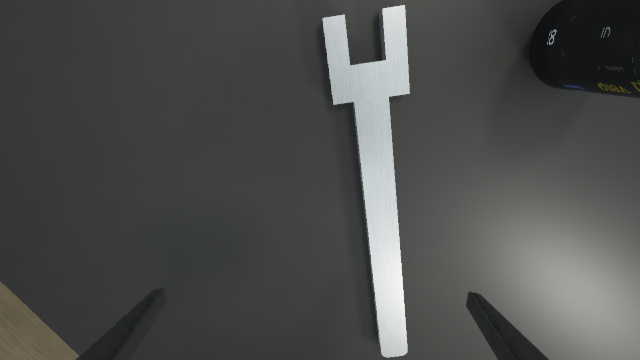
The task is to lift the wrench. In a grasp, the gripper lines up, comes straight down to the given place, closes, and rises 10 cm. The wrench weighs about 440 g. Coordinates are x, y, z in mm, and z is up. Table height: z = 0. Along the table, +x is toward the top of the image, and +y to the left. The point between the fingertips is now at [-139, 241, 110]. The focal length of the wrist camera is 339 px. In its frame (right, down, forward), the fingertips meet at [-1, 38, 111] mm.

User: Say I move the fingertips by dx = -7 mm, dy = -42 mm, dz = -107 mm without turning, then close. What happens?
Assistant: It's held firmly, and lifts cleanly.

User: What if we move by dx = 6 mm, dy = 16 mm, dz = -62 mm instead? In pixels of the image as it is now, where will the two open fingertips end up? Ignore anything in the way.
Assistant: [184, 204] and [384, 206]

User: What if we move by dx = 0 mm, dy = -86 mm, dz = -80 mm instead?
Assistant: [384, 200] and [564, 202]

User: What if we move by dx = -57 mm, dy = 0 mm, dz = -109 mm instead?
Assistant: [246, 261] and [390, 262]

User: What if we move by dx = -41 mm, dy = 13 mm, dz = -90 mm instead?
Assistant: [216, 255] and [376, 256]

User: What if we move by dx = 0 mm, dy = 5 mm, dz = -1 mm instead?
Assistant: [153, 292] and [451, 296]

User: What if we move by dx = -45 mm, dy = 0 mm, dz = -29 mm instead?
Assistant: [208, 336] and [426, 338]

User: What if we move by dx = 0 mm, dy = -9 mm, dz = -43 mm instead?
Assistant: [227, 232] and [448, 235]
